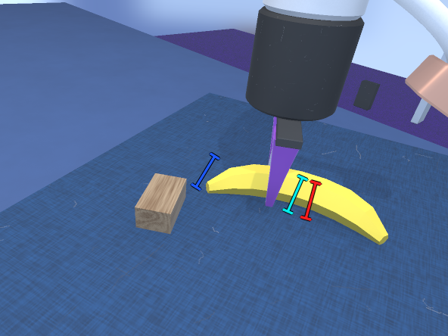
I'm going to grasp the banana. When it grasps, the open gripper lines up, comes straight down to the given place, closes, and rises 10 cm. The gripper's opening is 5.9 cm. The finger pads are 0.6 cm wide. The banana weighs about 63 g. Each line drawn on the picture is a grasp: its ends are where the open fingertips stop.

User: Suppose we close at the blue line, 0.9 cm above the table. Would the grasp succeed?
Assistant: No
